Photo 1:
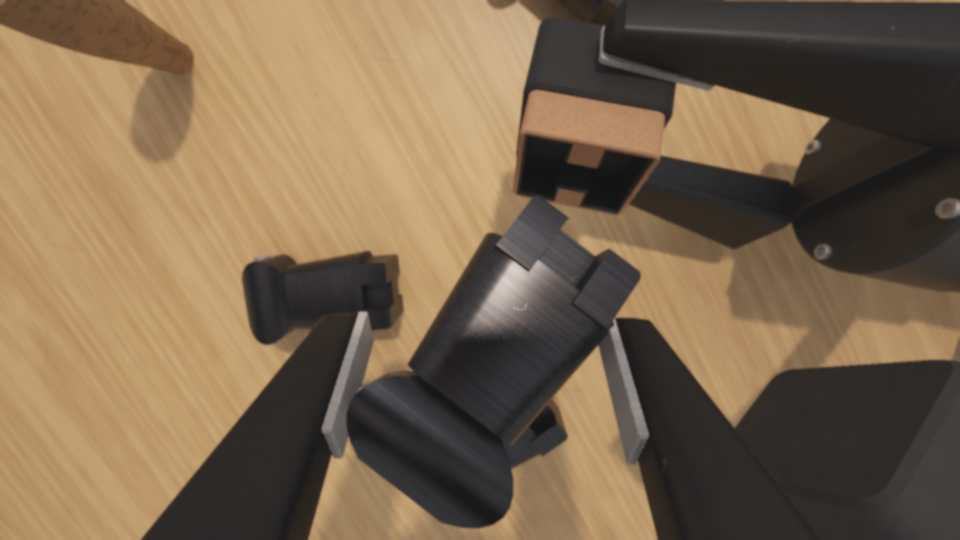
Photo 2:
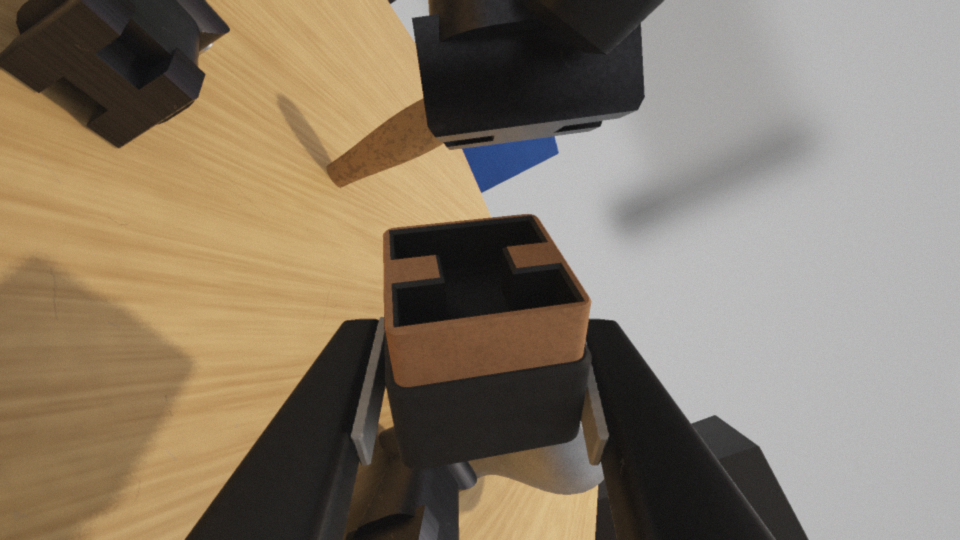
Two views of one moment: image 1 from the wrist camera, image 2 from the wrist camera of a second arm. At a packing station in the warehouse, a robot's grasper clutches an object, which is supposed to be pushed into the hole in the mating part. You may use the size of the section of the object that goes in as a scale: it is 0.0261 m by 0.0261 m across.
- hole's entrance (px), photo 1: (576, 178)
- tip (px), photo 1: (570, 247)
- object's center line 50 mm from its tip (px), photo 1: (431, 439)
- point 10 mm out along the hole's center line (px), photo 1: (570, 214)
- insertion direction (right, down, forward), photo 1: [0.22, -0.93, 0.29]
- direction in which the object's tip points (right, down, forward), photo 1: [0.59, -0.78, 0.20]
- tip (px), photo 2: (526, 134)
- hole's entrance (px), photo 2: (474, 261)
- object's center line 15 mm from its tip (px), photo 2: (514, 24)
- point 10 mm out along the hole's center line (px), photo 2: (473, 209)
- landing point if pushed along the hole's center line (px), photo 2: (520, 257)
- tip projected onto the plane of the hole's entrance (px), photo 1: (585, 162)
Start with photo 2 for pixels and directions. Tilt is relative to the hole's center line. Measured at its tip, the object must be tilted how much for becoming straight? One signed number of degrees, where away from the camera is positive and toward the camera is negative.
+23°
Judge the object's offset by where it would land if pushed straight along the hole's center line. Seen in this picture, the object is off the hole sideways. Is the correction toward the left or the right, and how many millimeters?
Toward the left, 8 mm
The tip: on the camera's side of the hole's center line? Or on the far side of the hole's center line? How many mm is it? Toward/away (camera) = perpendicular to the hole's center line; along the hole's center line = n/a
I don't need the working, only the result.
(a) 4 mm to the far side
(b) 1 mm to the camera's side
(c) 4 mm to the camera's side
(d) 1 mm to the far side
d
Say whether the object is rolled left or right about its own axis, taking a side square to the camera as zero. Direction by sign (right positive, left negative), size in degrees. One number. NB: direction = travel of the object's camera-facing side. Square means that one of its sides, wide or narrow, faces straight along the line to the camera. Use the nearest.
6
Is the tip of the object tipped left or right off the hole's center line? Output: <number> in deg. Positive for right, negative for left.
7
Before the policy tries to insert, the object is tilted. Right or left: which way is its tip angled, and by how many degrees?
Right, 7 degrees
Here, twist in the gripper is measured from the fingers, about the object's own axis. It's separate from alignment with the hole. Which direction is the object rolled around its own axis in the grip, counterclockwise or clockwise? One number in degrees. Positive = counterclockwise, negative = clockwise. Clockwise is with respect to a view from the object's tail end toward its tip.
-8
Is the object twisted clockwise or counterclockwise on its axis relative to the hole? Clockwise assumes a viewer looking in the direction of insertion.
clockwise
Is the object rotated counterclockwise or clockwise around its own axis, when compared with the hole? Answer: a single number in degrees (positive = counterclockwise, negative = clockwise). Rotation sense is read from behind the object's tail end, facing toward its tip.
-9
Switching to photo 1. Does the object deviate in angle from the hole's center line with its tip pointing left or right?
right
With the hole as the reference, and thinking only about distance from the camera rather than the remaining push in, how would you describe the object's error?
Closer to the camera than the target
